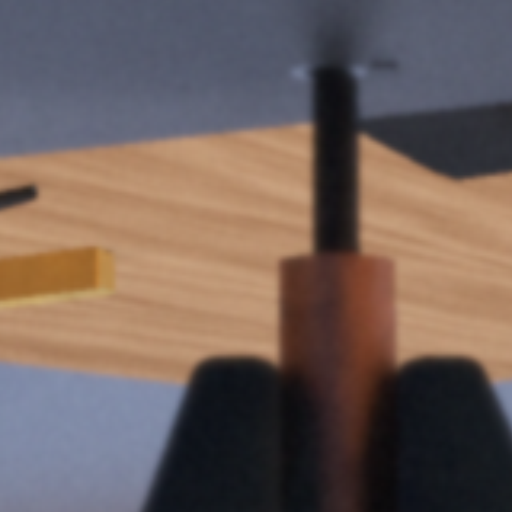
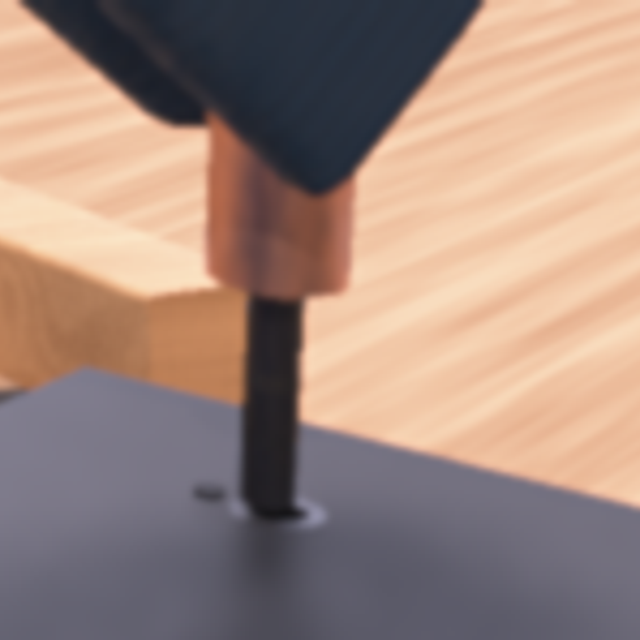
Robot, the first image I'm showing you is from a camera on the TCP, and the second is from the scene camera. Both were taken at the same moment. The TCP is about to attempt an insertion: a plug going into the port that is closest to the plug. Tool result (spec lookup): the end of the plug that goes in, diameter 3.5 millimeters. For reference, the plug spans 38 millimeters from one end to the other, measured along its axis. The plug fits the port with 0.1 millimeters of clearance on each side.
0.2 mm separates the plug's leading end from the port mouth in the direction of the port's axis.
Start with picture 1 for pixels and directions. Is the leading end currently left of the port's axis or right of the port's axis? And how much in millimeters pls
0 mm

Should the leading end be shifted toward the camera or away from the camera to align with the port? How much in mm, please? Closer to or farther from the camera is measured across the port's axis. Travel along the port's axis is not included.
Away, 1 mm
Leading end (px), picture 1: [335, 72]
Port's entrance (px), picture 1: [328, 71]
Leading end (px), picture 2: [266, 508]
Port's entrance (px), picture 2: [278, 512]
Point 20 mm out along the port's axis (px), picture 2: [294, 176]
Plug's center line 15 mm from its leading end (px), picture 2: [278, 259]
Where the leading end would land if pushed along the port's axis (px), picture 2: [266, 510]
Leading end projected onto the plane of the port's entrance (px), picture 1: [335, 70]
